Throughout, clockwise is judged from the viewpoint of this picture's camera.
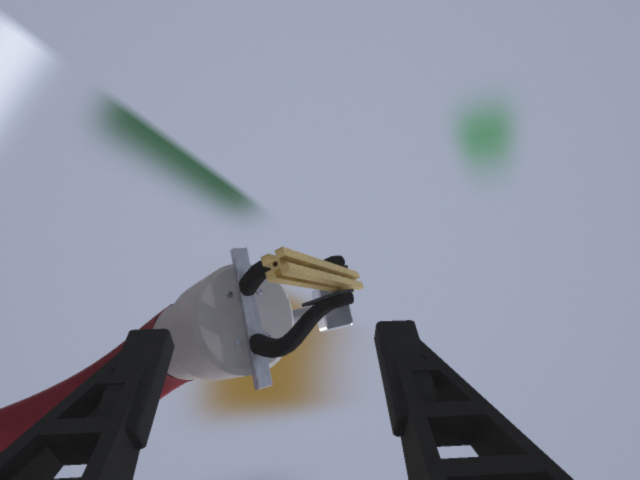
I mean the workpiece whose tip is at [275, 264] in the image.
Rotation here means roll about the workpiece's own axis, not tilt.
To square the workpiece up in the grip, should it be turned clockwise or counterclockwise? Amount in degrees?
Clockwise, 8°
